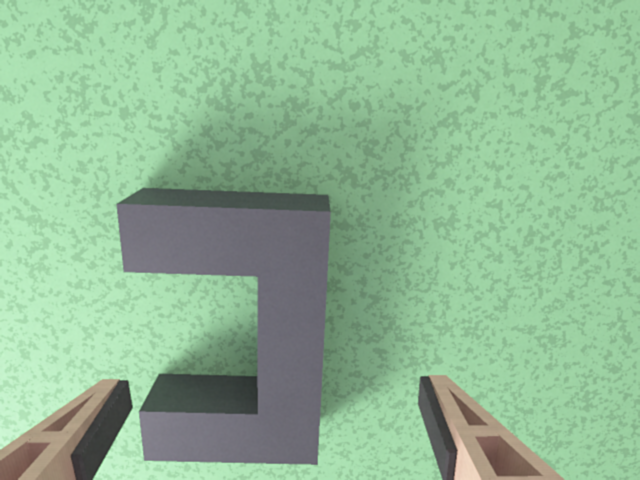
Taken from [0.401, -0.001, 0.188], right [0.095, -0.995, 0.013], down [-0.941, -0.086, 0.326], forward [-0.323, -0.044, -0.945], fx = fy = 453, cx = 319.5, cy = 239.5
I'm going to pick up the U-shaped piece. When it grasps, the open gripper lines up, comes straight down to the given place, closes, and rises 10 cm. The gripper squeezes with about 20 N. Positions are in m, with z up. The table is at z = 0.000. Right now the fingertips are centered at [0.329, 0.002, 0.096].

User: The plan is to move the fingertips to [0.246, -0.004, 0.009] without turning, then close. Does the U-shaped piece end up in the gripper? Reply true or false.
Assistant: false

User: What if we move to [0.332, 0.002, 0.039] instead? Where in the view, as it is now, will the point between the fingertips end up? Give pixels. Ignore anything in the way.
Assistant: [288, 282]

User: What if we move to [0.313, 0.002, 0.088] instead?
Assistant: [274, 421]

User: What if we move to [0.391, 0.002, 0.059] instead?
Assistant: [300, 120]

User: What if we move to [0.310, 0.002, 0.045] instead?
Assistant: [283, 346]
